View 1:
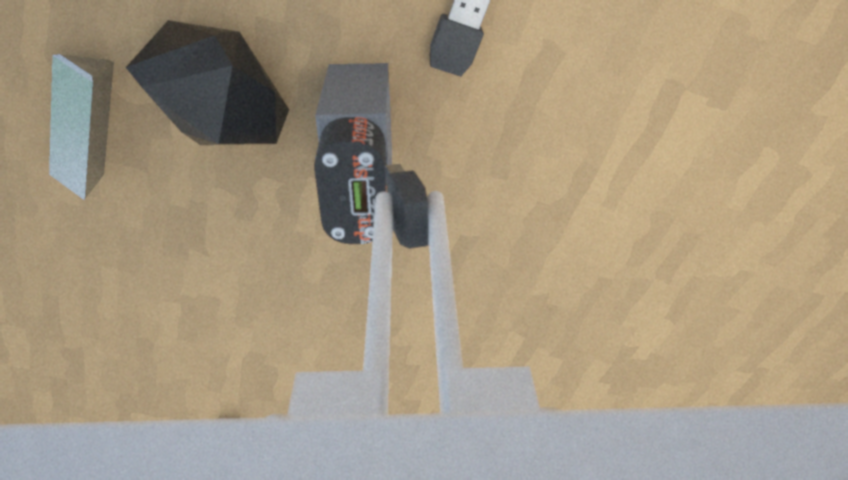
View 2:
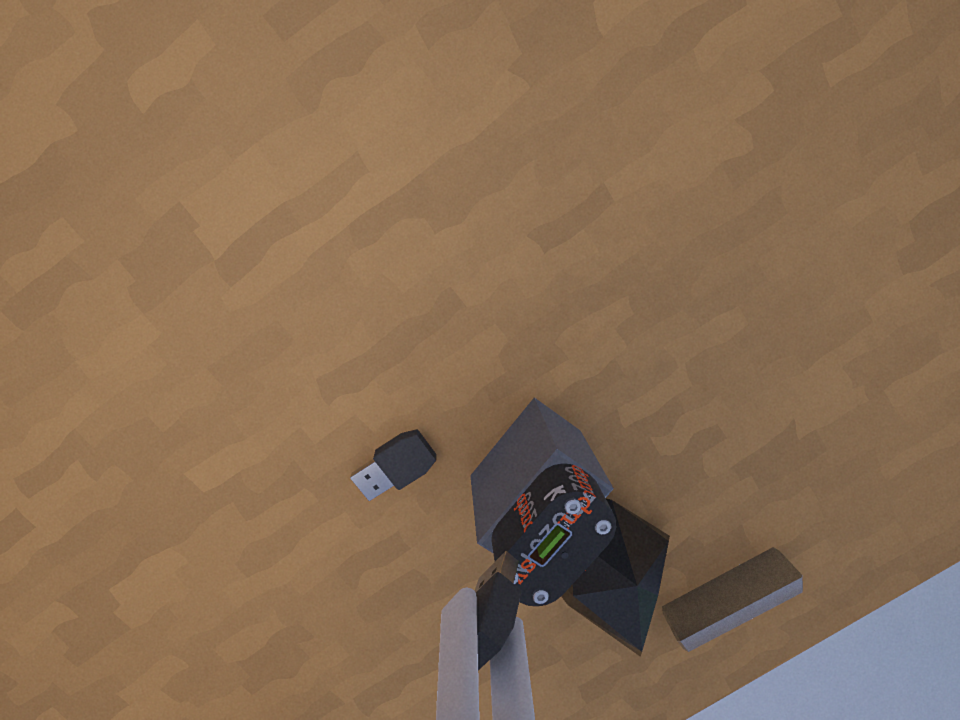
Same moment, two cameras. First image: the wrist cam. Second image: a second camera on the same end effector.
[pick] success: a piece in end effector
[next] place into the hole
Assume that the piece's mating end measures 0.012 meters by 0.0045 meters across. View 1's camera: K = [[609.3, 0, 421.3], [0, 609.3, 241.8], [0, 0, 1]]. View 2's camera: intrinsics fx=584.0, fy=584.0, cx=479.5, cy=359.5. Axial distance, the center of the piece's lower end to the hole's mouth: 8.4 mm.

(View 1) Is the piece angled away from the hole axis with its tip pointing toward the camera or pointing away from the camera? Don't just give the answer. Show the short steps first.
Tip at (393, 183)
30 mm back along its center line: (417, 225)
If it were straight, that would be at (392, 243)
The difference has a component of 17.5 px toward the camera
At about 3.16 px/mm, that's 17.5 / 3.16 = 5.5 mm
Its tail end leans asin(5.5 / 30) = 11° that way, so its tip points away from the camera
So: away
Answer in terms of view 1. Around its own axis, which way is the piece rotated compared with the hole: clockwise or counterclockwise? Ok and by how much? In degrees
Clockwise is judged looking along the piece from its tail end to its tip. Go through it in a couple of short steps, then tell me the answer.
Across its tip, its midline runs from (386, 183) to (401, 182)
Matched to the hole, that would run from (386, 184) to (401, 182)
So it's rolled about 0°
So: 0 degrees
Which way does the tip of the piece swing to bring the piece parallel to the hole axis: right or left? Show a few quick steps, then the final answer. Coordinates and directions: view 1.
Tip at (393, 183)
30 mm back along its center line: (417, 225)
If it were straight, that would be at (392, 243)
The difference has a component of 22.7 px right
At about 3.9 px/mm, that's 22.7 / 3.9 = 5.8 mm
Its tail end leans asin(5.8 / 30) = 11° that way, so its tip points left
So: right
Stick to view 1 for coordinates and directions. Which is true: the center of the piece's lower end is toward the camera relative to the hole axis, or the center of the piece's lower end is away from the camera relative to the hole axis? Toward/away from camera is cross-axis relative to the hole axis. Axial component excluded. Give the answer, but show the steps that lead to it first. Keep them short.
View 1: tip at (393, 183), hole at (359, 197)
View 2: tip at (498, 569), hole at (549, 545)
Let g be the gap along the axis, d the offset away from view 1's camera, and s the offset to the right in view 1
s ≈ 10.1 mm
In view 1 it looks -5.2 mm out along the axis: 0.54 g + 0.84 d - 0.04 s = -5.2
In view 2 it looks 2.2 mm out along the axis: 0.58 g - 0.41 d - 0.71 s = 2.2
Solving: g = 8.3 mm, d = -11.1 mm
So: toward
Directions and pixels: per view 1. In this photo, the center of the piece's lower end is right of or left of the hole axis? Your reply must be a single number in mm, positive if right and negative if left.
10.1
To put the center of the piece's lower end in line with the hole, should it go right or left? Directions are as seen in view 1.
left
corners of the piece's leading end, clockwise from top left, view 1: (385, 164), (400, 163), (402, 200), (387, 202)
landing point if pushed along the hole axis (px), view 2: (495, 550)
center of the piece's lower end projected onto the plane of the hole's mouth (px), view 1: (394, 168)
